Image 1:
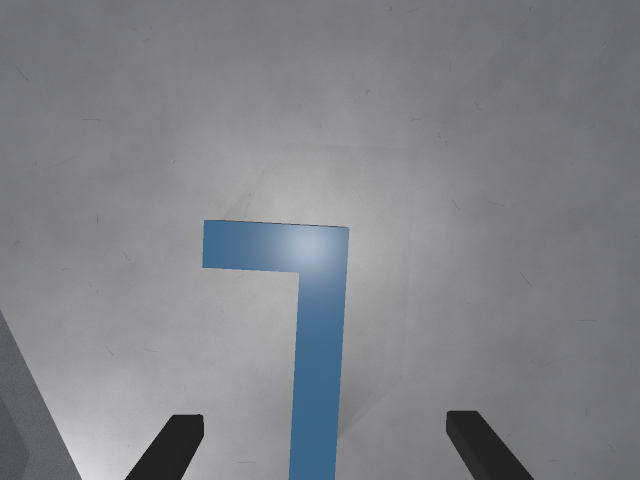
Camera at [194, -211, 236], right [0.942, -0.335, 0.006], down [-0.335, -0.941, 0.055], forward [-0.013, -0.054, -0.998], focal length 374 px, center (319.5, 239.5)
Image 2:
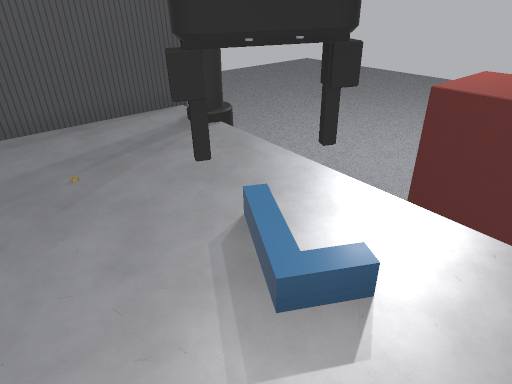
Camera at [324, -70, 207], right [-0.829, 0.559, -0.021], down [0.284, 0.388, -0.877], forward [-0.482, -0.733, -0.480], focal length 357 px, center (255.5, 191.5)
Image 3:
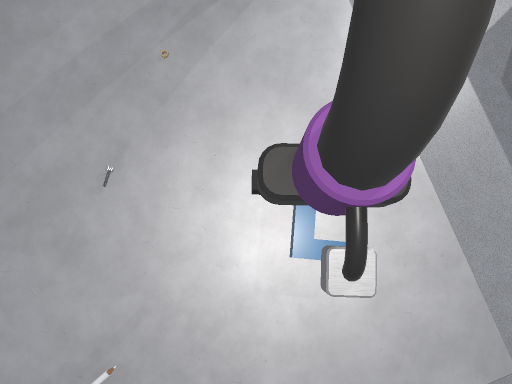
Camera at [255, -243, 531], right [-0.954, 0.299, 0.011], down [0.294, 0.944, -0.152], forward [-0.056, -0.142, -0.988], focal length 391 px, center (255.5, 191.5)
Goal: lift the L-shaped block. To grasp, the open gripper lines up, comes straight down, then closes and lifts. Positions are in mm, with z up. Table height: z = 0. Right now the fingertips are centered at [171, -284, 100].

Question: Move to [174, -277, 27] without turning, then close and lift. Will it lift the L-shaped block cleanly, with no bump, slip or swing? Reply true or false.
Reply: true

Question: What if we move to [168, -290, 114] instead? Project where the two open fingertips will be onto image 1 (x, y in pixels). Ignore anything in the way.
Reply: [188, 467] and [455, 463]

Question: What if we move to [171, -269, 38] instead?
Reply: [229, 334] and [396, 332]

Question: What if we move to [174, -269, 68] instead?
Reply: [220, 353] and [417, 350]
